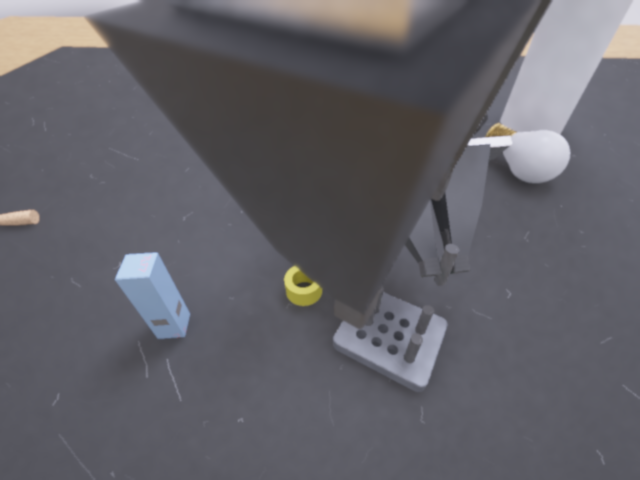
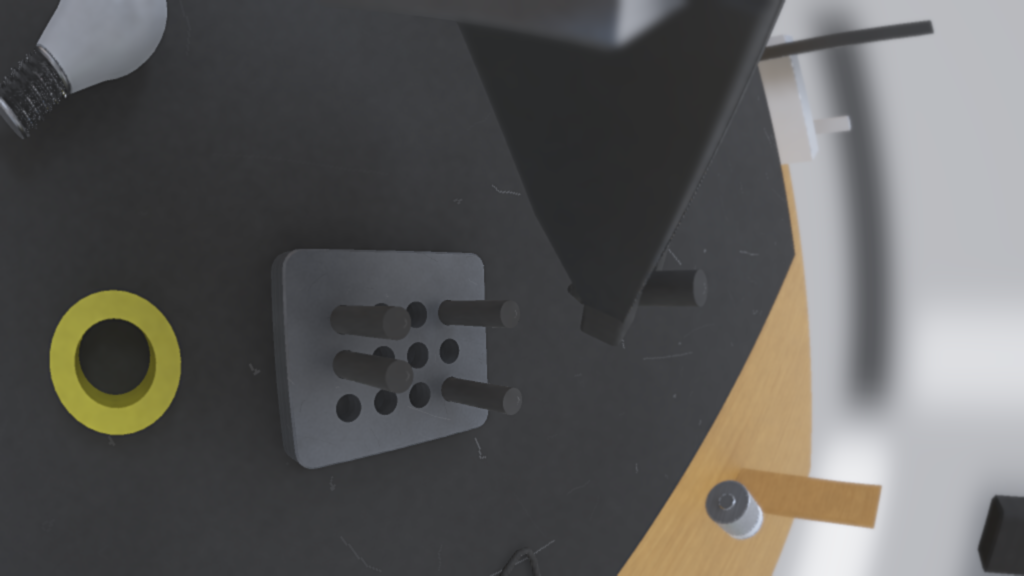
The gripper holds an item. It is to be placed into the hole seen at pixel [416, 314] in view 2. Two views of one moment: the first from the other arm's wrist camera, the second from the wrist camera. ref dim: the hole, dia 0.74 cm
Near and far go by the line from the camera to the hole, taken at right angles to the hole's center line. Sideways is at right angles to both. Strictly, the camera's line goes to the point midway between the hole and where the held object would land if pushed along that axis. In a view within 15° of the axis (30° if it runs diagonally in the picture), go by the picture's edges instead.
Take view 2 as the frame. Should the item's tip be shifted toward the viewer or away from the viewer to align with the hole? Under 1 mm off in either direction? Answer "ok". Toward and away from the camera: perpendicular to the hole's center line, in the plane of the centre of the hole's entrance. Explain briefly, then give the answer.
View 2: tip at (570, 289), hole at (416, 314)
View 1: tip at (438, 284), hole at (404, 323)
Let g be the gap along the axis, d the offset away from view 2's camera, and s the offset downward in view 2
s ≈ -6.4 mm
In view 2 it looks 34.1 mm out along the axis: 0.58 g + 0.82 d + 0.03 s = 34.1
In view 1 it looks 11.6 mm across the axis (right is positive): 0.99 d - 0.13 s = 11.6
Solving: g = 43.7 mm, d = 10.9 mm
So: Toward
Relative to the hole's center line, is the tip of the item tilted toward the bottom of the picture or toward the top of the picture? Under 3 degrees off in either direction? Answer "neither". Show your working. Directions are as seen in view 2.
Tip at (570, 289)
30 mm back along its center line: (692, 288)
If it were straight, that would be at (692, 287)
The difference has a component of 1.2 px toward the bottom of the picture
At about 5.21 px/mm, that's 1.2 / 5.21 = 0.2 mm
Its tail end leans asin(0.2 / 30) = 0° that way
So: neither
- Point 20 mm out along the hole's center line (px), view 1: (409, 307)
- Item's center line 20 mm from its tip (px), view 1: (446, 263)
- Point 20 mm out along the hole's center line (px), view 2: (463, 316)
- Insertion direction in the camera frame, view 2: [-0.71, 0.01, 0.70]
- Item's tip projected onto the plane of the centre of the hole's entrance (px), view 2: (447, 292)
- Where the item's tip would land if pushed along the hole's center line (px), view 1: (422, 323)
